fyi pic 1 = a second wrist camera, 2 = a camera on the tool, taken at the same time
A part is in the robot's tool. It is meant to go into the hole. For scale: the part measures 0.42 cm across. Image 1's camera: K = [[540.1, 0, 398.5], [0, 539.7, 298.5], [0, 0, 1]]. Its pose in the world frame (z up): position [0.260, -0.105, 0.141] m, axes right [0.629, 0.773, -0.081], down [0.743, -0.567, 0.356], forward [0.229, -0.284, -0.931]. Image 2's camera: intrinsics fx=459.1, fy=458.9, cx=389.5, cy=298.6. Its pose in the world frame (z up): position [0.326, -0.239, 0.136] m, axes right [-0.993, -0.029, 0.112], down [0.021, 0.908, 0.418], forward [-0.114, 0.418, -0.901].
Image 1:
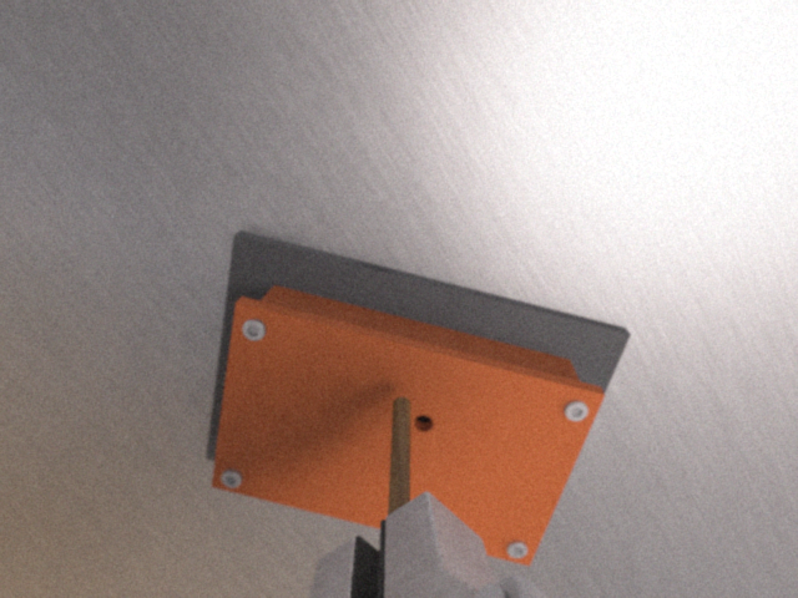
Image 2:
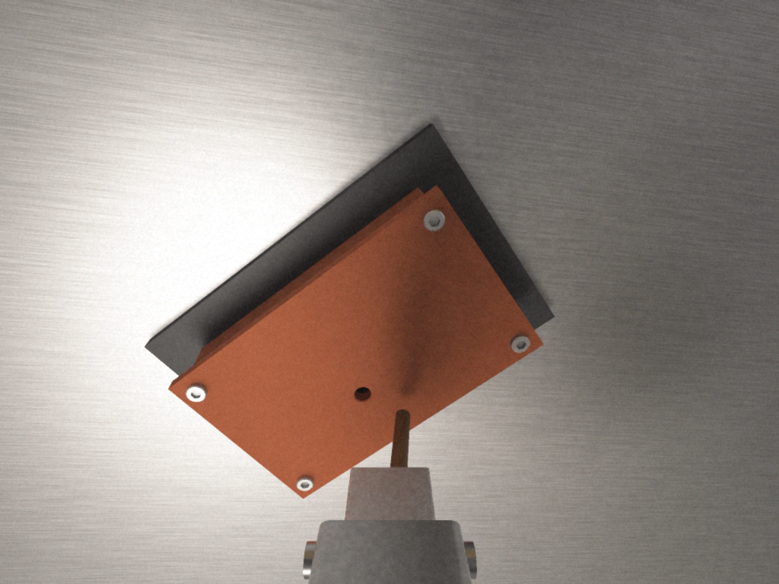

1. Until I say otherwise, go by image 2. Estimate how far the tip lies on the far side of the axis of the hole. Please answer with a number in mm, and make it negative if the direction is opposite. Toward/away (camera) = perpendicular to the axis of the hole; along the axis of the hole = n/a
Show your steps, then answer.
Image 2: tip at (403, 415), hole at (362, 394)
Image 1: tip at (401, 402), hole at (423, 424)
Let g be the gap along the axis, d the offset away from image 2's camera, and s the offset to the right in image 2
s ≈ 10.5 mm
In image 2 it looks 6.9 mm out along the axis: 0.6 g + 0.8 d - 0.05 s = 6.9
In image 1 it looks -4.4 mm out along the axis: 0.56 g - 0.64 d - 0.53 s = -4.4
Solving: g = 6.8 mm, d = 4.2 mm
So: 4.2

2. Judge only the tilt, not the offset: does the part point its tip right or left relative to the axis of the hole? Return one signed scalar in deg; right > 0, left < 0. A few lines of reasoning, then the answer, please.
Tip at (403, 415)
20 mm back along its center line: (399, 462)
If it were straight, that would be at (414, 467)
The difference has a component of 14.2 px left
At about 4.09 px/mm, that's 14.2 / 4.09 = 3.5 mm
Its back end leans asin(3.5 / 20) = 10° that way, so its tip points right
So: 10

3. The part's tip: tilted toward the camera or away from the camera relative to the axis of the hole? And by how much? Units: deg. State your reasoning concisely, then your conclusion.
If it were straight, the part would be seen about 40° from end-on
It's seen about 34° from end-on
Its back end leans 40 - 34 = 6° toward the camera, so its tip points away from the camera
So: away, 6 degrees

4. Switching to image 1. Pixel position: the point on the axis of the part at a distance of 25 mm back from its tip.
(399, 491)

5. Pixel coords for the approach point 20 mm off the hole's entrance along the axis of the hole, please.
(419, 476)

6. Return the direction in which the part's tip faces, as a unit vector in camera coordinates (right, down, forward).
[0.02, -0.53, 0.85]

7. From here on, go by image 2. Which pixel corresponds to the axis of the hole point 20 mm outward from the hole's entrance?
(367, 442)

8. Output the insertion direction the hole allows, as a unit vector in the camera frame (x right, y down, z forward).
[-0.11, -0.42, 0.90]

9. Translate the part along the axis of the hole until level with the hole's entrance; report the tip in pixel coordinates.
(399, 400)

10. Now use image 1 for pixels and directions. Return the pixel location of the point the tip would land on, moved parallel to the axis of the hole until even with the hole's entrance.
(403, 388)

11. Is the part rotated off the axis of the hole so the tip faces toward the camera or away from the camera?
toward

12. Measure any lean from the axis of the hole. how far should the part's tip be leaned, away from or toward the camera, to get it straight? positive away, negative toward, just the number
+11°
